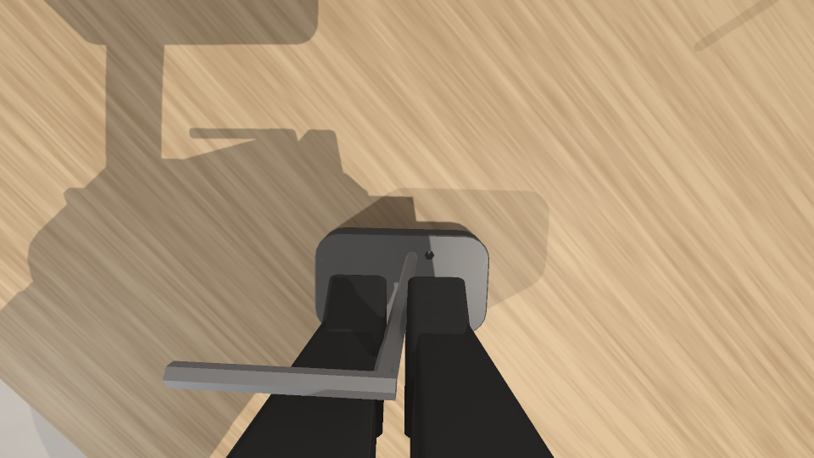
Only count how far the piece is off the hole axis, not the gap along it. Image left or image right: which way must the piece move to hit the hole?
Image right

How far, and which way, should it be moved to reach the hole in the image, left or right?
7.5 mm right

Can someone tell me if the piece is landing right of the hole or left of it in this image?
It's landing left of it.

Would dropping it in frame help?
Yes

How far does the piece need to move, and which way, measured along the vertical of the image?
7.9 mm toward the bottom

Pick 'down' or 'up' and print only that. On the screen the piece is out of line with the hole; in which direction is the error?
up

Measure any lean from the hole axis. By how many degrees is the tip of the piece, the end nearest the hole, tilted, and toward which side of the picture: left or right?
4.1° to the right
